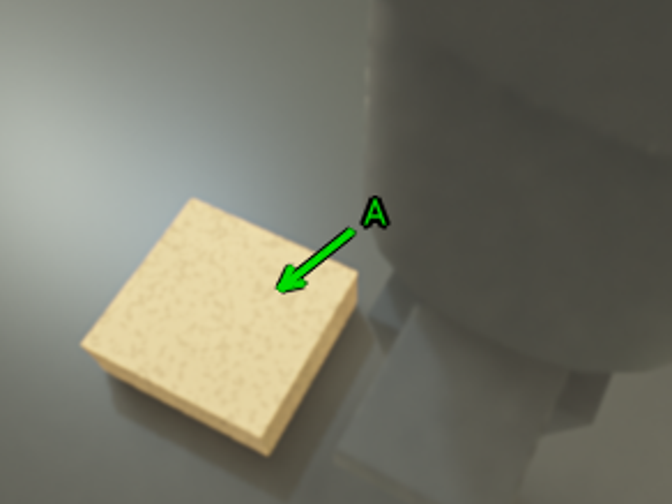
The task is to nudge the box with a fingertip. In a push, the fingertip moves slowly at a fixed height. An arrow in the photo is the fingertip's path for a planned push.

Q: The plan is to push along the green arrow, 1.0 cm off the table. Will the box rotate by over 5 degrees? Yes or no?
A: No
